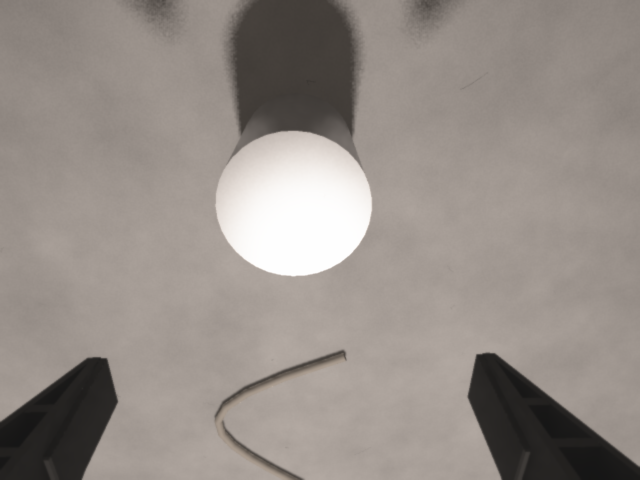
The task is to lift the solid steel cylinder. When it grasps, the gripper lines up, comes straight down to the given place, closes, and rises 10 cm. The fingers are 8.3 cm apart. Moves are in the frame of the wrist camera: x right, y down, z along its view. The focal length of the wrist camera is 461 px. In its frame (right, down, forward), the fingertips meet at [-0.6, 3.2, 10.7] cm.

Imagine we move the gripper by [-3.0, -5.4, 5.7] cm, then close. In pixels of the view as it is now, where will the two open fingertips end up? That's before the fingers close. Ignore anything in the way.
[101, 176] and [335, 177]

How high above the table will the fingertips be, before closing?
5.0 cm

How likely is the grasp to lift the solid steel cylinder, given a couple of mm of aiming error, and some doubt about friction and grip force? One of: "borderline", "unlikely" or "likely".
unlikely

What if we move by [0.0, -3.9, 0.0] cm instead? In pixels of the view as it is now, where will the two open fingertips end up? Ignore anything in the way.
[113, 208] and [471, 208]

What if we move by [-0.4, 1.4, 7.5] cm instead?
[189, 356] and [399, 354]
